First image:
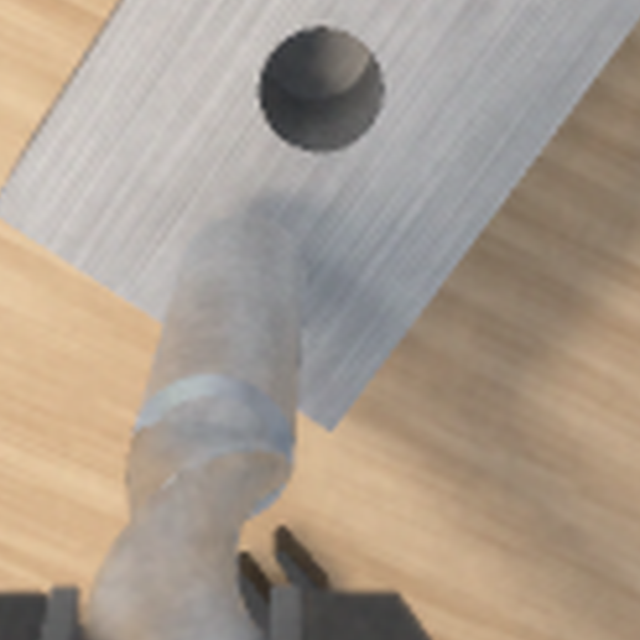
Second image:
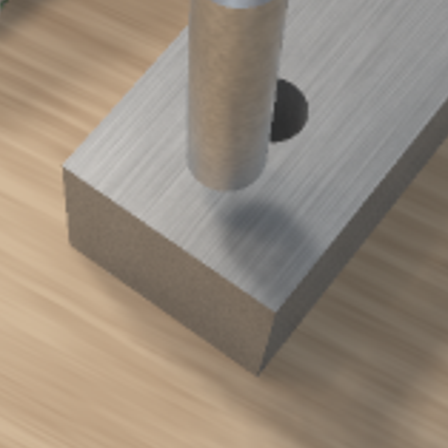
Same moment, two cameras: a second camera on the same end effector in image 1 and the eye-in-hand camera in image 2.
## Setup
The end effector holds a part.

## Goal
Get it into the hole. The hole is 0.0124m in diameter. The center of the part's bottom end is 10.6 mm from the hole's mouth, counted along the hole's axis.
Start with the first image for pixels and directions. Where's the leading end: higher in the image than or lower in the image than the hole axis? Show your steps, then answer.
Leading end at (243, 272), hole at (321, 90)
Gap along the axis ≈ 10.6 mm
Pushed straight in, it lands at (245, 243)
Its miss has a component of 153.0 px toward the bottom of the picture
Scale that way ≈ 9.84 px/mm
Offset = 153.0 / 9.84 = 15.5 mm
=> lower
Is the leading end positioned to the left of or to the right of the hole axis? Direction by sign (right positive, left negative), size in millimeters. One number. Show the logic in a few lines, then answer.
Leading end at (243, 272), hole at (321, 90)
Gap along the axis ≈ 10.6 mm
Pushed straight in, it lands at (245, 243)
Its miss has a component of 75.7 px left
Scale that way ≈ 9.97 px/mm
Offset = 75.7 / 9.97 = 7.6 mm
=> -7.6
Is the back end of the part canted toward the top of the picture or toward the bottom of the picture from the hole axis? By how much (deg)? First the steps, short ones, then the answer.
Leading end at (243, 272)
50 mm back along its center line: (211, 460)
If it were straight, that would be at (233, 461)
The difference has a component of 0.7 px toward the top of the picture
At about 12.67 px/mm, that's 0.7 / 12.67 = 0.1 mm
Its back end leans asin(0.1 / 50) = 0° that way
=> 0 degrees
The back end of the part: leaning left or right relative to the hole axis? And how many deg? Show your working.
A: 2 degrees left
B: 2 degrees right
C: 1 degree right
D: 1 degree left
Leading end at (243, 272)
50 mm back along its center line: (211, 460)
If it were straight, that would be at (233, 461)
The difference has a component of 22.4 px left
At about 13.61 px/mm, that's 22.4 / 13.61 = 1.6 mm
Its back end leans asin(1.6 / 50) = 2° that way, so its leading end points right
=> A
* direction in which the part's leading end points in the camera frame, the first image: [0.03, -0.38, 0.93]
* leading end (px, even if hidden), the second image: (226, 160)
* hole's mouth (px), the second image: (270, 109)
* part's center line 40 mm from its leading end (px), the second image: (238, 6)
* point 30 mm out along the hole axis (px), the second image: (292, 2)
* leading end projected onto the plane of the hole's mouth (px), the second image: (221, 191)
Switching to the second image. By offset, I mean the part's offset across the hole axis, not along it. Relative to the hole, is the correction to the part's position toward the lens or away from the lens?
Away from the lens
